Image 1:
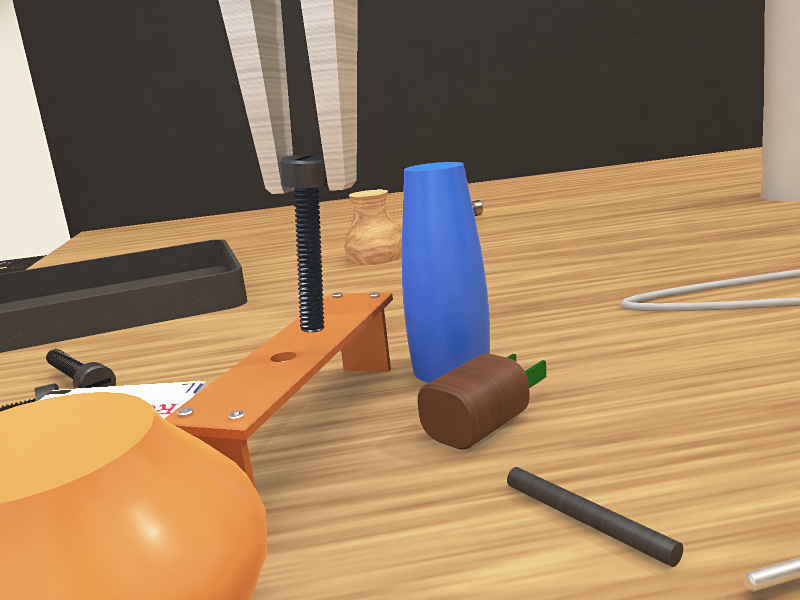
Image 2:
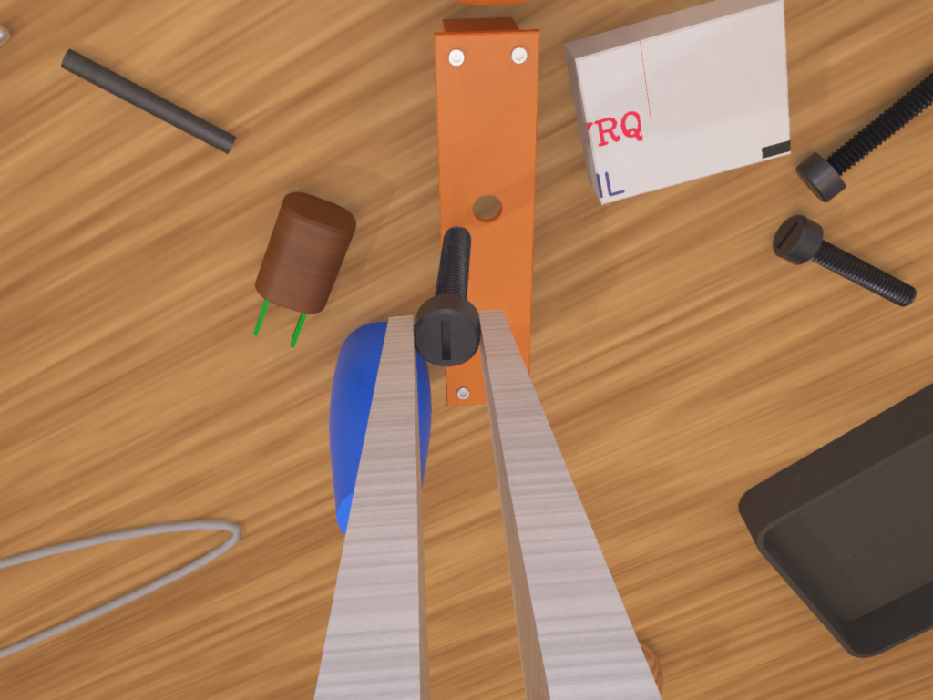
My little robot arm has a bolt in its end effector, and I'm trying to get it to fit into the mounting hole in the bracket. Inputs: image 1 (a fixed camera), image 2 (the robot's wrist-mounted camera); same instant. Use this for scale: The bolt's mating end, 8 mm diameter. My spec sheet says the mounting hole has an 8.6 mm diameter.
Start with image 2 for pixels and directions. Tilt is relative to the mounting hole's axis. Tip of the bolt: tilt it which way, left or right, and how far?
6.1° to the left
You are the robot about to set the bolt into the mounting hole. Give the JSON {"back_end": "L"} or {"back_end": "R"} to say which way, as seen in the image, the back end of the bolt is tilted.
{"back_end": "L"}
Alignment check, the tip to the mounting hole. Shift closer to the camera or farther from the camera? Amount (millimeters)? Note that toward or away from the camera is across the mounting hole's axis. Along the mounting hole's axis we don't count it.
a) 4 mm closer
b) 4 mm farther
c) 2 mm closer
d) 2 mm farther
a
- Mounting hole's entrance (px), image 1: [283, 356]
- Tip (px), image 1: [312, 328]
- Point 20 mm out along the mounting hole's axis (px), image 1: [273, 298]
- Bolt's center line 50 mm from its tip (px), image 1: [305, 172]
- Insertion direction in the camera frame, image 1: [0.10, 0.95, 0.29]
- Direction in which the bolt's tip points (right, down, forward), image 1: [0.00, 0.95, 0.32]
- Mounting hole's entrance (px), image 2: [487, 208]
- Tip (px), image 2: [457, 238]
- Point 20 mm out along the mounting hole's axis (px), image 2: [494, 237]
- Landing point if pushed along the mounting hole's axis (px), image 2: [455, 227]
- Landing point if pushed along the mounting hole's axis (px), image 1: [315, 351]
